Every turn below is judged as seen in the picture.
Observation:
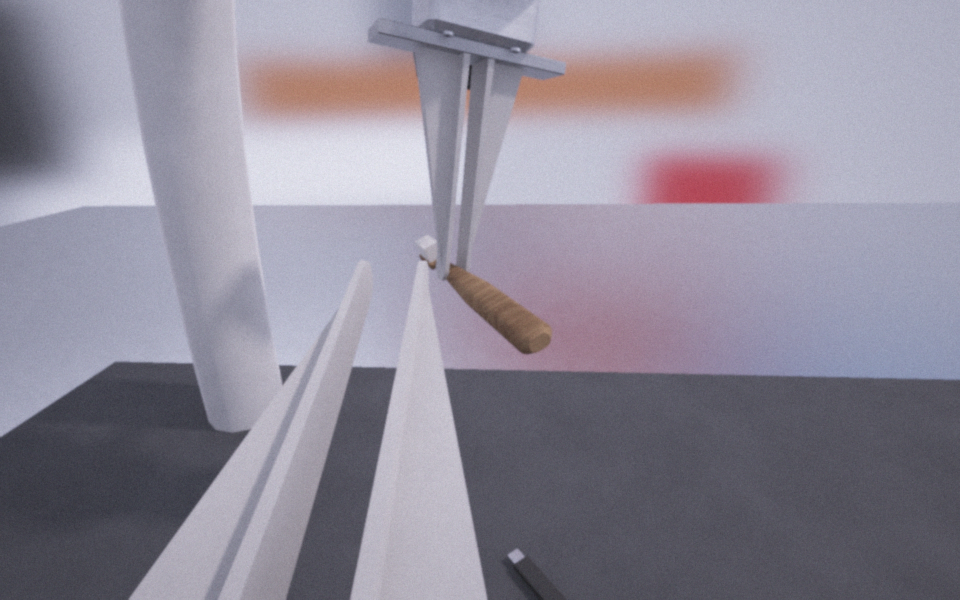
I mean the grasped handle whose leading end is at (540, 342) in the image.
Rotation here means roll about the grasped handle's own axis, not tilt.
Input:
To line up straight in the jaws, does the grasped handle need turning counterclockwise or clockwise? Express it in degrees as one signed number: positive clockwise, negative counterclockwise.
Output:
+29.6
